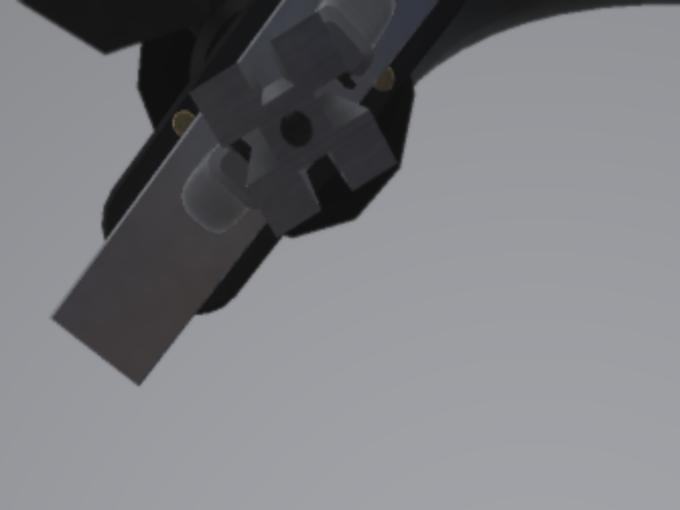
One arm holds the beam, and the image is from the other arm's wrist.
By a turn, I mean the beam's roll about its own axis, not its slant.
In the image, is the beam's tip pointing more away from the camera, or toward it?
Toward

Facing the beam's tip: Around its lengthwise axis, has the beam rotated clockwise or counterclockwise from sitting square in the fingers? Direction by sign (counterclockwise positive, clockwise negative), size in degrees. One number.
-18

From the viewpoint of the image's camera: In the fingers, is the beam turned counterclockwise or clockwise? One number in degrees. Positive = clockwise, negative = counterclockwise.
18
